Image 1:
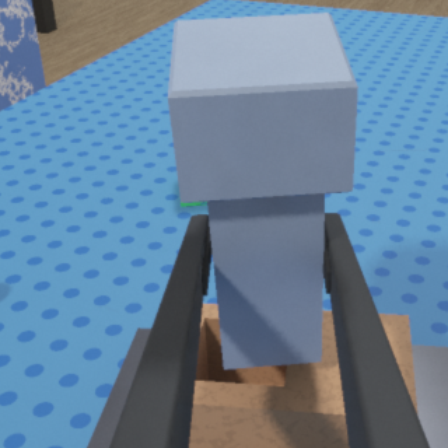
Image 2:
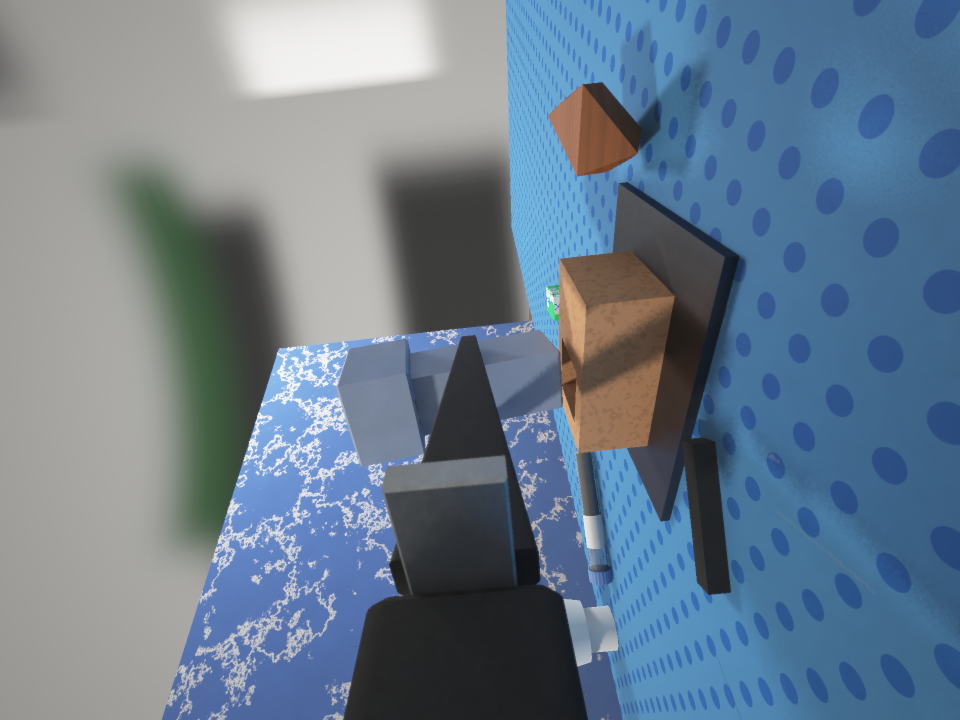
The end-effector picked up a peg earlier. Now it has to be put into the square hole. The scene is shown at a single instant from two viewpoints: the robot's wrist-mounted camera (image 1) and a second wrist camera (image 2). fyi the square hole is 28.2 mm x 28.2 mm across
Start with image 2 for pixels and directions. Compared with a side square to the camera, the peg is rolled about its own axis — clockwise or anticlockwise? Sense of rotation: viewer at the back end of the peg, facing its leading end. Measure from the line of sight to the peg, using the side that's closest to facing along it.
clockwise
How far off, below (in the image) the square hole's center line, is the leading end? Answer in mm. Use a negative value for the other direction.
-6.6
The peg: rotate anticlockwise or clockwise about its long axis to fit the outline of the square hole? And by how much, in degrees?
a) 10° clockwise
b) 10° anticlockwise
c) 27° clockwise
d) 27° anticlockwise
a
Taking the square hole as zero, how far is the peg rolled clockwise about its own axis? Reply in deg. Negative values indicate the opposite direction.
-10
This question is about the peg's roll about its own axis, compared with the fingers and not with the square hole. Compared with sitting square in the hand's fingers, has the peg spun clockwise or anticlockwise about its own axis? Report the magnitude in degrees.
anticlockwise, 3°
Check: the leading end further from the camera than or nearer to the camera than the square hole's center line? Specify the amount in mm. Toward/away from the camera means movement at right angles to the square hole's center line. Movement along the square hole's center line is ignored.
nearer, 5.2 mm
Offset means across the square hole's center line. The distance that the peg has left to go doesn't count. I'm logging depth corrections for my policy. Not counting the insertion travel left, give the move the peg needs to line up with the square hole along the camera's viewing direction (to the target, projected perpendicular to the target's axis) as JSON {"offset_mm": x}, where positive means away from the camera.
{"offset_mm": 5.2}
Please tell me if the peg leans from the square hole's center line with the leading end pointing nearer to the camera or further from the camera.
further
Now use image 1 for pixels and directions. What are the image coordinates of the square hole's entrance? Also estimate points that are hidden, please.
(241, 350)
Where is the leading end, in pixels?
(269, 332)
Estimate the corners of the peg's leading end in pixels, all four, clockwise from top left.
(226, 305), (306, 299), (316, 361), (228, 368)
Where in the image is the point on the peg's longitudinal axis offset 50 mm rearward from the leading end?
(263, 194)
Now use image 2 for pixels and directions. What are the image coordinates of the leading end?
(552, 366)
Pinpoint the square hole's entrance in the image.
(568, 379)
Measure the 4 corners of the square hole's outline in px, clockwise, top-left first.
(562, 338), (576, 373), (574, 422), (561, 384)
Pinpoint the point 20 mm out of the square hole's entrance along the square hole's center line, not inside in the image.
(525, 384)
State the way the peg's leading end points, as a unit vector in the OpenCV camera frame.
[0.98, -0.18, 0.09]
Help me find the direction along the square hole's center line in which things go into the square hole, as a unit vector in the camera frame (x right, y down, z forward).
[0.99, -0.11, -0.01]
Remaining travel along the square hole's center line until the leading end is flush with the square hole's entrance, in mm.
7.3 mm
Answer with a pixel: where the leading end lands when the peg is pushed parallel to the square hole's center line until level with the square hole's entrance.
(568, 365)
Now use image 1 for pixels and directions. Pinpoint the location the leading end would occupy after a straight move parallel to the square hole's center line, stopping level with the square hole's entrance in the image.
(269, 351)
